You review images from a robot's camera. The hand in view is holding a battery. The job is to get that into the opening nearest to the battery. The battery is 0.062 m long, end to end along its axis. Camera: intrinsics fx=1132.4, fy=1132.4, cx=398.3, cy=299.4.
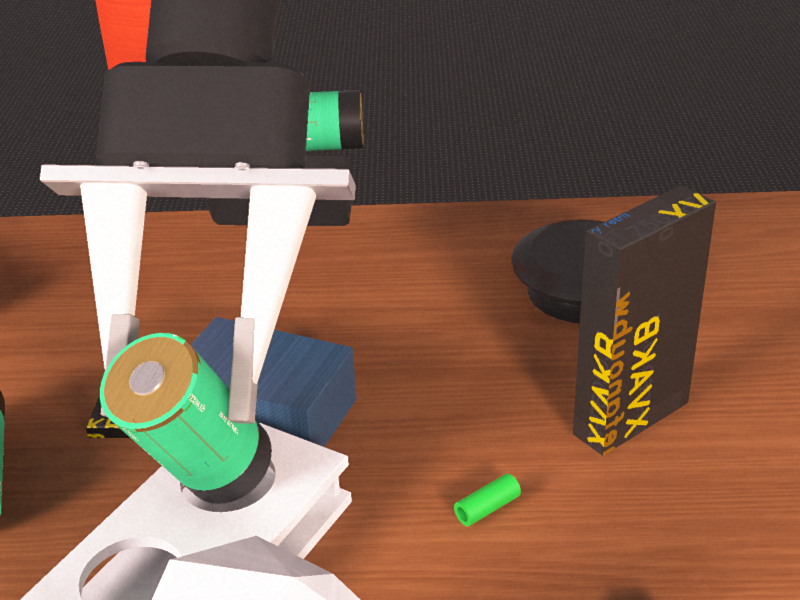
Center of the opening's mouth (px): (228, 477)
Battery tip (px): (228, 459)
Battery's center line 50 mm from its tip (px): (164, 395)
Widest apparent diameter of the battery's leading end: 96 px
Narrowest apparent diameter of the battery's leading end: 77 px
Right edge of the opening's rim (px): (275, 468)
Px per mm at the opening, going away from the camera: 1.9
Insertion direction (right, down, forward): [0.04, 0.82, 0.57]
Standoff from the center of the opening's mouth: 7 mm
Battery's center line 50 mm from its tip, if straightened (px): (208, 345)
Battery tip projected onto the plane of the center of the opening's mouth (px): (230, 474)
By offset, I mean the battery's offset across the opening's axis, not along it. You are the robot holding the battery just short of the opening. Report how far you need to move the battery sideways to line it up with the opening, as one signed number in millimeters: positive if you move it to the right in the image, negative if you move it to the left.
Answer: -1 mm
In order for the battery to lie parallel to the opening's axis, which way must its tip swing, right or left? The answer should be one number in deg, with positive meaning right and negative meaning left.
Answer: -19
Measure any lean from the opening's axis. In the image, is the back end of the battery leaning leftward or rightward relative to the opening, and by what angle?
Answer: Leftward, 19°
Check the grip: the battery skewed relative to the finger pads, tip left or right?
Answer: Right
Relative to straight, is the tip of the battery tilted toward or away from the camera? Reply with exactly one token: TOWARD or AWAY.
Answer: AWAY
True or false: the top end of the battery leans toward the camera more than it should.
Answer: True
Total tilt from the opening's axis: 26°
